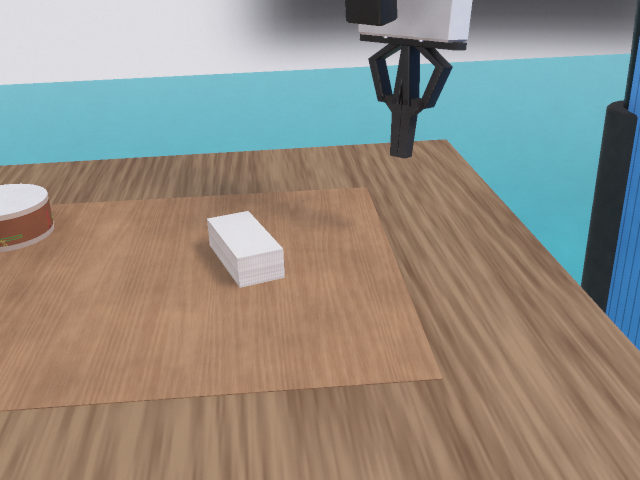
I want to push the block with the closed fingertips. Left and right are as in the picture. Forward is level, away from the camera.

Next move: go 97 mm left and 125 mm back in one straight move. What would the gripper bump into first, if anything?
Nothing
